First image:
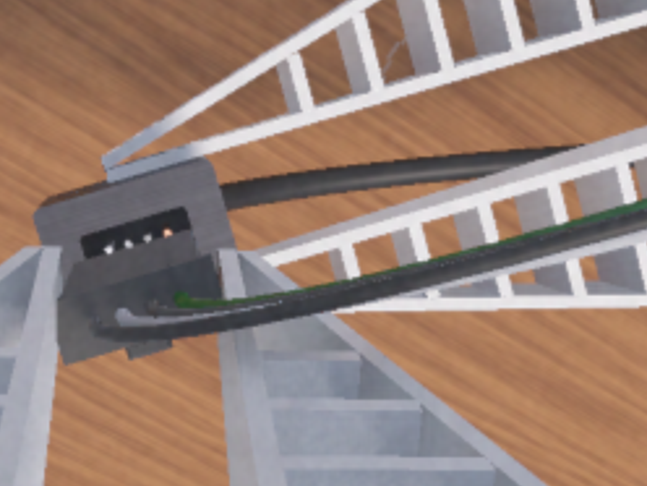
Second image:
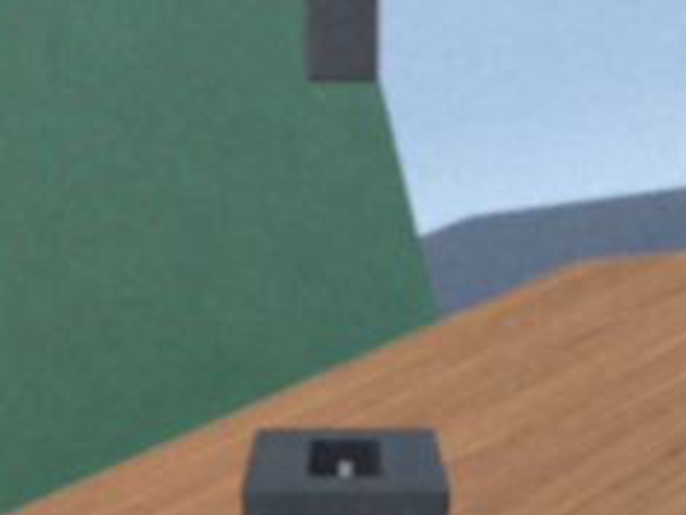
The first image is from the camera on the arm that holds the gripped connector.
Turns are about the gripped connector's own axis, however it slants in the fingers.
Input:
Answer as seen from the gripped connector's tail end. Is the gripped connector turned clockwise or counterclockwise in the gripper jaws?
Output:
Counterclockwise

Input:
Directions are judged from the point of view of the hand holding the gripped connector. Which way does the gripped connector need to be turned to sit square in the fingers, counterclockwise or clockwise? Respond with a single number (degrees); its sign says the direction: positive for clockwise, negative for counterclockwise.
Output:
17

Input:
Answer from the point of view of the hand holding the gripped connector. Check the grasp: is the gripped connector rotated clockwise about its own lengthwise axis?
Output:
No

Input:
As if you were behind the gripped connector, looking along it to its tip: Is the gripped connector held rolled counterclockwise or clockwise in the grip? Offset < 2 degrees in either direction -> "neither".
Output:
Counterclockwise
